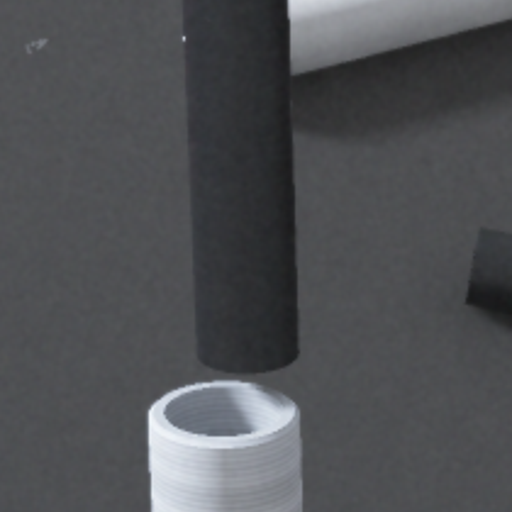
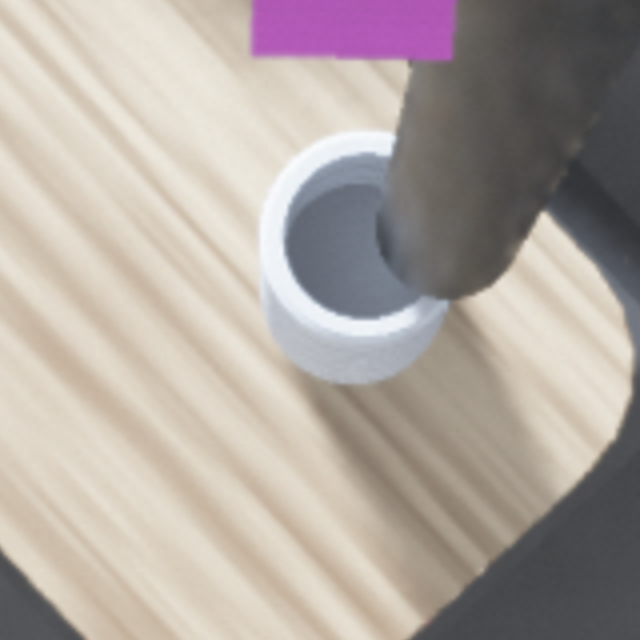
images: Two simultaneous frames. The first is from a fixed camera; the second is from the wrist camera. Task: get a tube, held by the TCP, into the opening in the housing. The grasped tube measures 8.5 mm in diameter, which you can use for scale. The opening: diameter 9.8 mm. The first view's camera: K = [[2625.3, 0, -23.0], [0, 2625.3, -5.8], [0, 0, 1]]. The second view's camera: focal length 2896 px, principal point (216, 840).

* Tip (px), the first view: (247, 352)
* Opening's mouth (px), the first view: (223, 410)
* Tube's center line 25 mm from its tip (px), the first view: (237, 64)
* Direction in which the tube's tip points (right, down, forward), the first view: [0.06, 0.96, 0.27]
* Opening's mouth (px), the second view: (365, 236)
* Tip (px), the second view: (449, 226)
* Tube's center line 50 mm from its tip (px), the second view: (528, 25)
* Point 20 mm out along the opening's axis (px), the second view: (378, 175)
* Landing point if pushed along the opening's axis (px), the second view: (445, 234)
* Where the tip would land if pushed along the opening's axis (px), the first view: (249, 388)
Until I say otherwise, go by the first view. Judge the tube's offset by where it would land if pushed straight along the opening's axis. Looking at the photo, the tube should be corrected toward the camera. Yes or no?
Yes
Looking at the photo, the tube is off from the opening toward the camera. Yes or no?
No
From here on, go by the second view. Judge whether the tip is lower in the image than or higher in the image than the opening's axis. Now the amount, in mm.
Higher, 0.1 mm
